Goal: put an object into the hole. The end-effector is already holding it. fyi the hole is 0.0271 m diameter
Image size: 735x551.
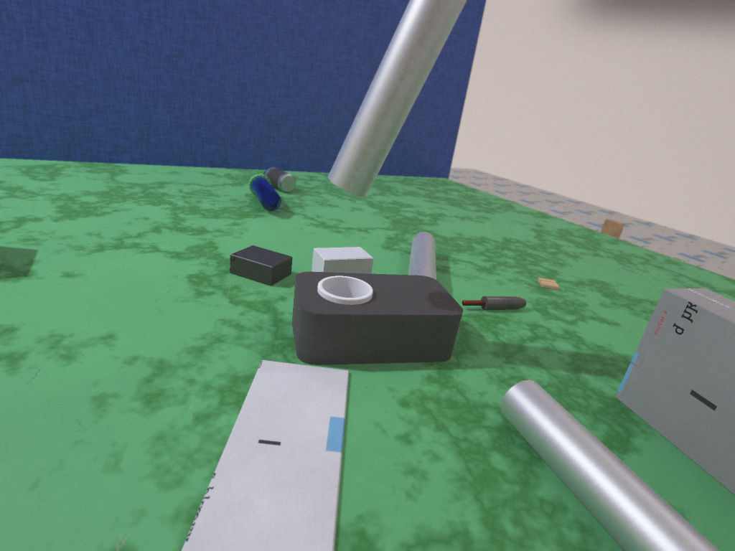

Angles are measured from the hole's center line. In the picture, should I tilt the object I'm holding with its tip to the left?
No
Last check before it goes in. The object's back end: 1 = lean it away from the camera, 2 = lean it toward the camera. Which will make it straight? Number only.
1
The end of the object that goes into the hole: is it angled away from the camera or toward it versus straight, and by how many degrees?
Away from the camera, 2.2°
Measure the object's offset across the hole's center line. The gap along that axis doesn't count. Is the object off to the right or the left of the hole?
It's off to the left.
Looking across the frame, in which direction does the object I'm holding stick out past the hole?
To the left.
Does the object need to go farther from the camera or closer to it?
Closer to the camera, by 3 mm.
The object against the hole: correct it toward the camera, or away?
toward the camera
